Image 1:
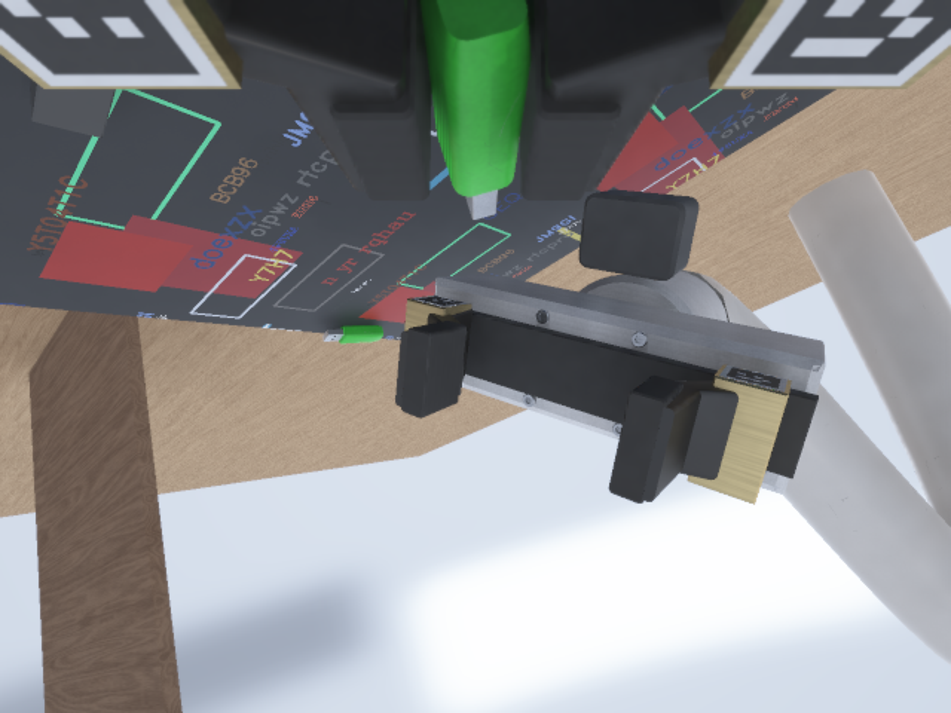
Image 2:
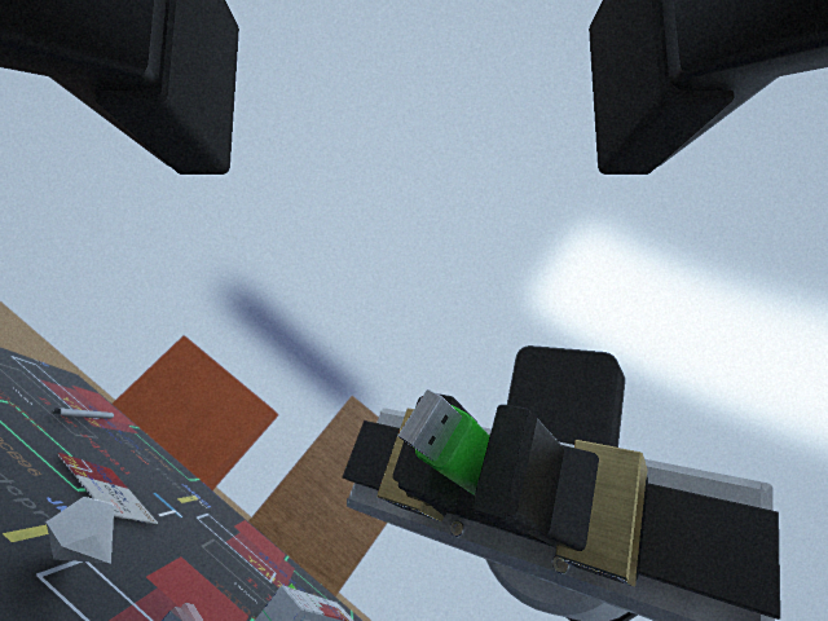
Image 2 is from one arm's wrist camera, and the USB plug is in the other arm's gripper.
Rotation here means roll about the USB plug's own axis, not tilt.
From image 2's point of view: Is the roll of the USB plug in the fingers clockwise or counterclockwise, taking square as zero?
Clockwise
